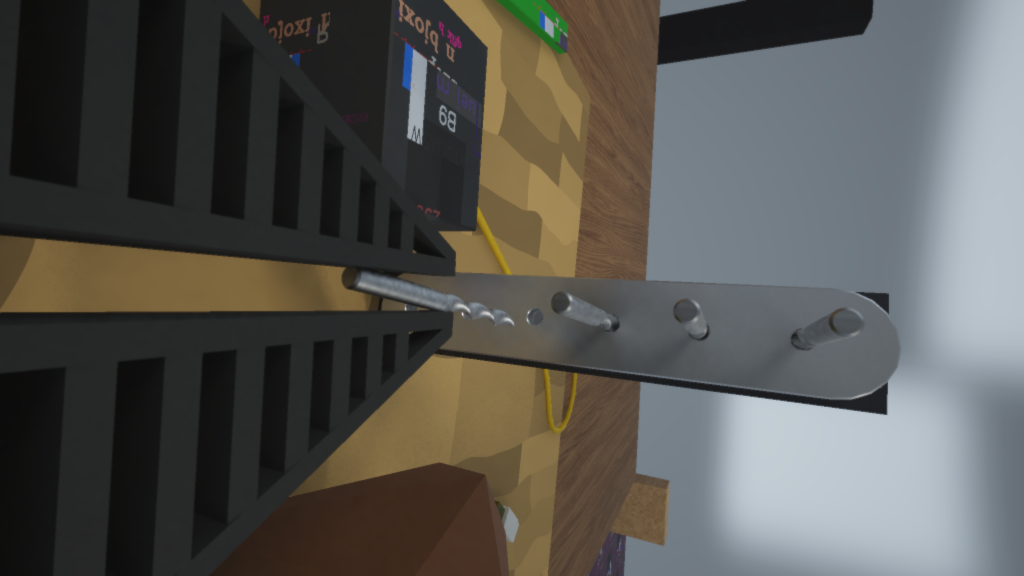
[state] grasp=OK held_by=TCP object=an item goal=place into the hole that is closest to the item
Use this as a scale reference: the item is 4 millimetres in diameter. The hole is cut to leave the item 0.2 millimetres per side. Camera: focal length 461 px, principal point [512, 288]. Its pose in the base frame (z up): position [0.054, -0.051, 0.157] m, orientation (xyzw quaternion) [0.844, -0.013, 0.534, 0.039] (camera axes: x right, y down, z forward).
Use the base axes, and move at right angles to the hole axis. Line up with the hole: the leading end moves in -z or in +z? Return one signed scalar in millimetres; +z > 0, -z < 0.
2.2
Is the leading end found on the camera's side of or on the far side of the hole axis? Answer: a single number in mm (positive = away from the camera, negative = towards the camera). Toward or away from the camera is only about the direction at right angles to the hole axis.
1.9
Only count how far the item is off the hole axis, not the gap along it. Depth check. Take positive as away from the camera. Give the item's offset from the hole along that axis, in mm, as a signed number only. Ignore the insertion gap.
+1.9
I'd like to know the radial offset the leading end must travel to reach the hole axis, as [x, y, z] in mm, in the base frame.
[0.5, 2.4, 2.2]
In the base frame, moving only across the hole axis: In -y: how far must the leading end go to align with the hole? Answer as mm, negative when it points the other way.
-2.4
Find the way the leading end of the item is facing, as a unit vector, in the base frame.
[0.97, -0.25, 0.05]
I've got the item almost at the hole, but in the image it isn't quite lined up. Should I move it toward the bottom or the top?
top
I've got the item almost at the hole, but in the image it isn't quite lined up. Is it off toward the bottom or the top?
bottom
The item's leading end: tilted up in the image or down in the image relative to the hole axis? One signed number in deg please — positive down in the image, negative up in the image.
1.2
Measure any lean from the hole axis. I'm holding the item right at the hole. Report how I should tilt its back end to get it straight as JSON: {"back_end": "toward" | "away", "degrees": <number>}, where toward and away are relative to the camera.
{"back_end": "toward", "degrees": 2.9}
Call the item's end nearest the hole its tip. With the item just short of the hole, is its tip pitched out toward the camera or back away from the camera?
Out toward the camera
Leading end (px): [508, 321]
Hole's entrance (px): [534, 316]
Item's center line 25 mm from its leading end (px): [451, 304]
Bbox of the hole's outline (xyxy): [527, 308, 542, 325]
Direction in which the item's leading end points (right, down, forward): [0.45, 0.19, 0.87]
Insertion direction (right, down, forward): [0.41, 0.16, 0.90]
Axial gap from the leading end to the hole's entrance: 11.4 mm
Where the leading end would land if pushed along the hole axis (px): [526, 325]
